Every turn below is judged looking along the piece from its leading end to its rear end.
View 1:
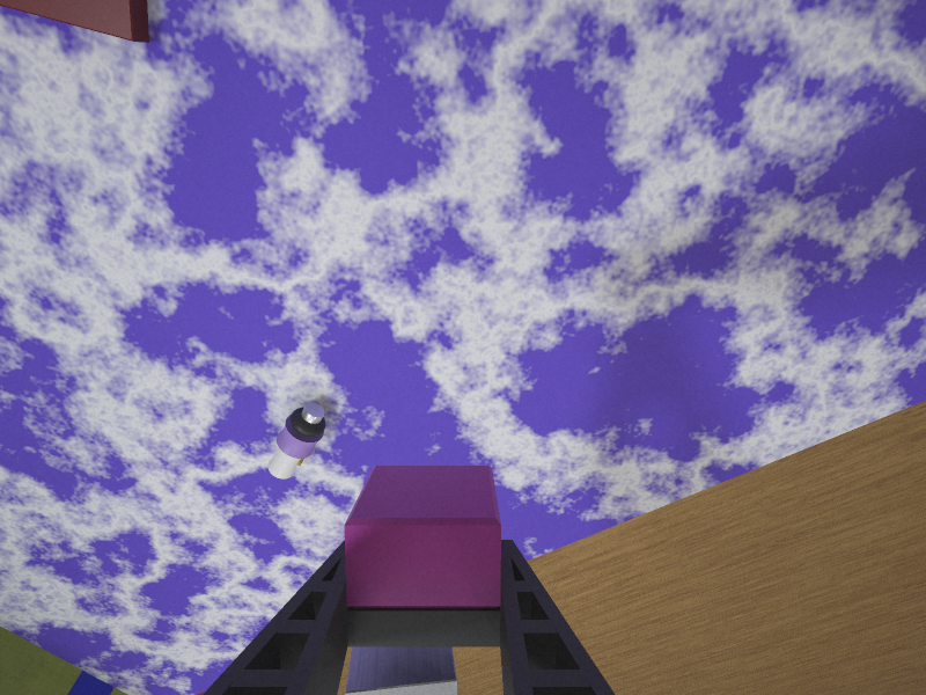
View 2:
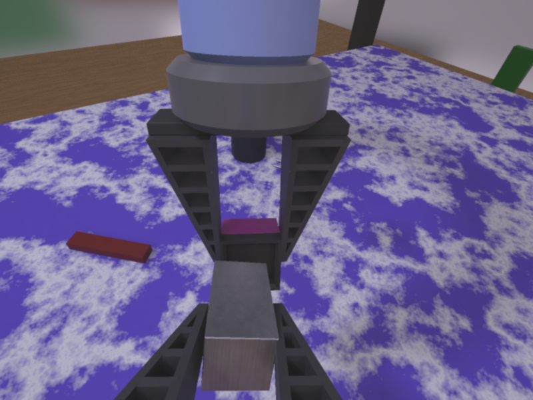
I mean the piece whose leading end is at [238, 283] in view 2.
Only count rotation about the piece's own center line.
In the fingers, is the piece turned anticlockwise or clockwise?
anticlockwise
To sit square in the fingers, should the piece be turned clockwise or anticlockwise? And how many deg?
7° clockwise
